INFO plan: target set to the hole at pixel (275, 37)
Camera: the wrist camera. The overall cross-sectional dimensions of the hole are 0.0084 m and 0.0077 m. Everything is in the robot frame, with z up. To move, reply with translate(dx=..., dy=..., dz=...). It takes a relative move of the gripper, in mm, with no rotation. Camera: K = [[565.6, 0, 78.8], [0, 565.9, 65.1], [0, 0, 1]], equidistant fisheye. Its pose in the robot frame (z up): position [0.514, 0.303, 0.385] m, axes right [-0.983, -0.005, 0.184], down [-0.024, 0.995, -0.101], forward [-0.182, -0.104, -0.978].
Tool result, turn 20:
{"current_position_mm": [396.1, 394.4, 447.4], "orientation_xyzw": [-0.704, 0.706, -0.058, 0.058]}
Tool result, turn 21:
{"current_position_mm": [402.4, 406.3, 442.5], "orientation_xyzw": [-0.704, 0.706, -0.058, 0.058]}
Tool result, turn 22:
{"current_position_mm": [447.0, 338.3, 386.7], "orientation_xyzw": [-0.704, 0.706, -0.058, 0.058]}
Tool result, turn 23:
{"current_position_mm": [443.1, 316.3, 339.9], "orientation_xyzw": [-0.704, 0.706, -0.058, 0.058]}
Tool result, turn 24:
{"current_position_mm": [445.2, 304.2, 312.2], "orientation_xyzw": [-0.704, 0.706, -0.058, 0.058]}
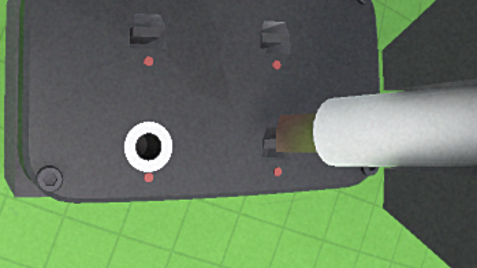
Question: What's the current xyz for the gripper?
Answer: [445.2, 304.2, 312.2]
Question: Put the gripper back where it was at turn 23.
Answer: translate(dx=-2.1, dy=12.1, dz=27.7)
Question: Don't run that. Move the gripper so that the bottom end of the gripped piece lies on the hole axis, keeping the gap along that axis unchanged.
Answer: translate(dx=-7.3, dy=-22.5, dz=0.0)
